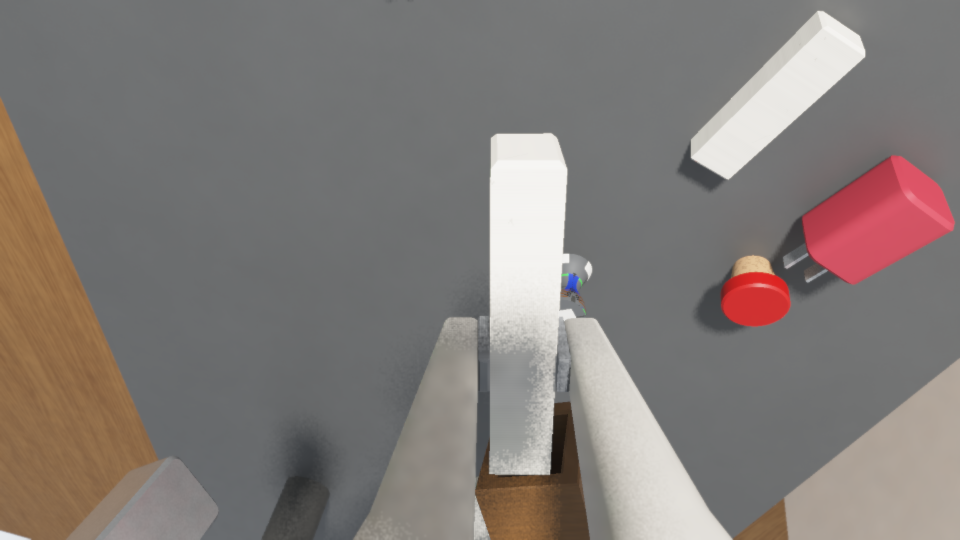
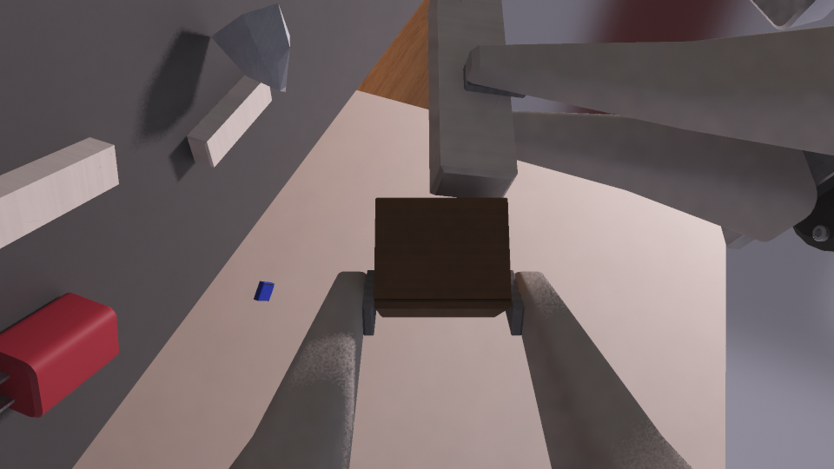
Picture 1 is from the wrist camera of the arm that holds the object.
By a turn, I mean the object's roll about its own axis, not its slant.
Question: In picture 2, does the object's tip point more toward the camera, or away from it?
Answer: Toward
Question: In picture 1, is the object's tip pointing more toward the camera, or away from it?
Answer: Away
